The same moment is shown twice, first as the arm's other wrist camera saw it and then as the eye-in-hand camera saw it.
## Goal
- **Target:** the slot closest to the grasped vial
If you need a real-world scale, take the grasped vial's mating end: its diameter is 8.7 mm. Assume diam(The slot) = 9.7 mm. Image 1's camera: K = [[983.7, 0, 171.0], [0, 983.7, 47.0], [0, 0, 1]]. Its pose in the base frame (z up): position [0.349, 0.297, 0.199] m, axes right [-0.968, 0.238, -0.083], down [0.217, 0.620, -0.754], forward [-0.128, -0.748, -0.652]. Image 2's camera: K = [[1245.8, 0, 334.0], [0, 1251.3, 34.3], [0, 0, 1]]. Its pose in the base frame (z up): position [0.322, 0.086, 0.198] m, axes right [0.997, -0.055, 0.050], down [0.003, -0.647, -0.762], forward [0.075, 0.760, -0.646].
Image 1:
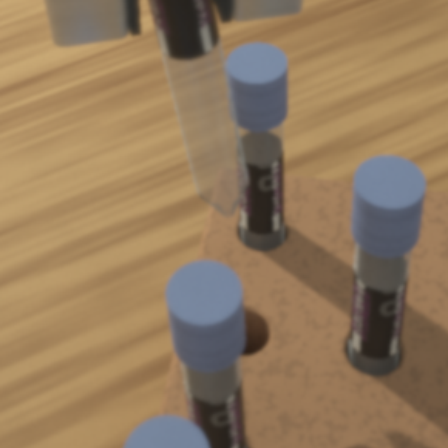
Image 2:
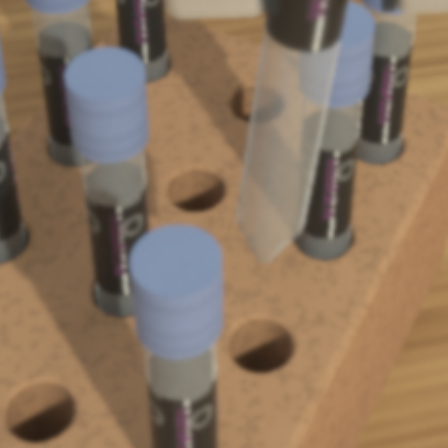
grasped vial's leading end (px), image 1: (228, 212)
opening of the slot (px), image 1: (243, 330)
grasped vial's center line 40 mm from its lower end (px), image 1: (188, 37)
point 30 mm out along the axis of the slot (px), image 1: (237, 225)
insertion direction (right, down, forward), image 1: [0.08, 0.75, 0.65]
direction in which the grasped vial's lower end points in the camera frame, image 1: [0.18, 0.73, 0.66]
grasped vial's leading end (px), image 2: (263, 257)
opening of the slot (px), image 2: (261, 343)
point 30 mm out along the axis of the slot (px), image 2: (263, 207)
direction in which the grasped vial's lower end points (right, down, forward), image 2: [-0.15, 0.76, 0.63]
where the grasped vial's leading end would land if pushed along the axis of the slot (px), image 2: (261, 376)
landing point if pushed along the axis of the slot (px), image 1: (234, 304)
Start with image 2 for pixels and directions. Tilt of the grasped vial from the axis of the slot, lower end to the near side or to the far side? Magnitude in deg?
0°
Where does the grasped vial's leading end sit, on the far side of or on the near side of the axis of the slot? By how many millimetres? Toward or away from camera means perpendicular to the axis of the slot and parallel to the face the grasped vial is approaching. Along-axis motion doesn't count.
near side, 5.7 mm
